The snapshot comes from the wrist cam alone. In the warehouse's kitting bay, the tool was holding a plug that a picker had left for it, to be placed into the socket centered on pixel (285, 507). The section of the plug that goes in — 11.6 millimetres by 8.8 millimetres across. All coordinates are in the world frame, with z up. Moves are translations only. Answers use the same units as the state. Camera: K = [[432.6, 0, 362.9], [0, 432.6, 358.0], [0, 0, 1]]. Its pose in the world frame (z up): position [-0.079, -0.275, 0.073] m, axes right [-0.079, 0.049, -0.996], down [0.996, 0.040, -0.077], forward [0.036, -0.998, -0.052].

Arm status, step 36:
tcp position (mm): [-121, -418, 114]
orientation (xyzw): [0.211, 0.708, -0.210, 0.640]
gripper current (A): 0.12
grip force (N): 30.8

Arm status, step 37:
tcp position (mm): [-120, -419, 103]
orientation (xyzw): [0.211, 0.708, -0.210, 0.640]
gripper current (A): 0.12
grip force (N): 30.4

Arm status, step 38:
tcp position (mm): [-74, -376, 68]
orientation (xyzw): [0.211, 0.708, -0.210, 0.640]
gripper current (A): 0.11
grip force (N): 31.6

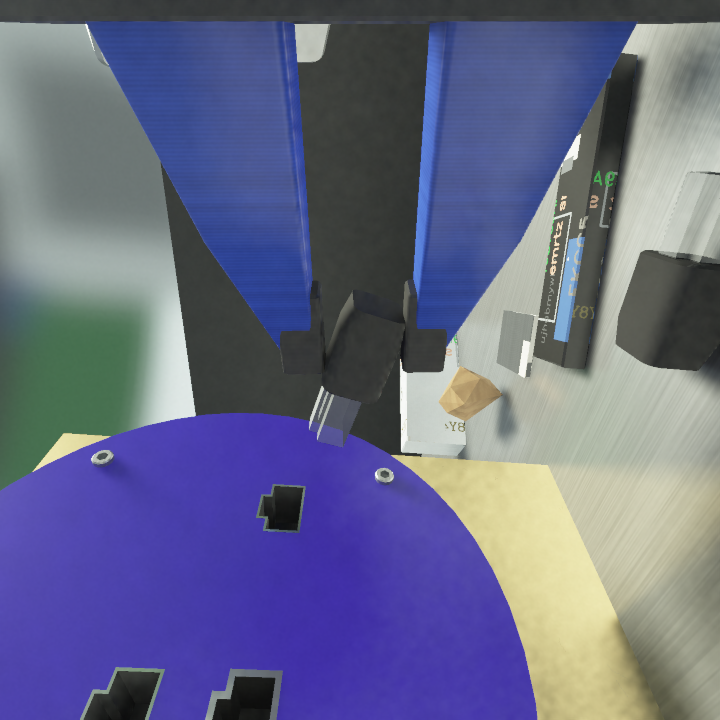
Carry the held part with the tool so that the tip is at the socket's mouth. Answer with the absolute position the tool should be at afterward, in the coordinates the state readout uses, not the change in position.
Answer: [-56, -370, 77]
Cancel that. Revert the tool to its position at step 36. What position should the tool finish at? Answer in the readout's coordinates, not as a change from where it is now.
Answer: [-121, -418, 114]
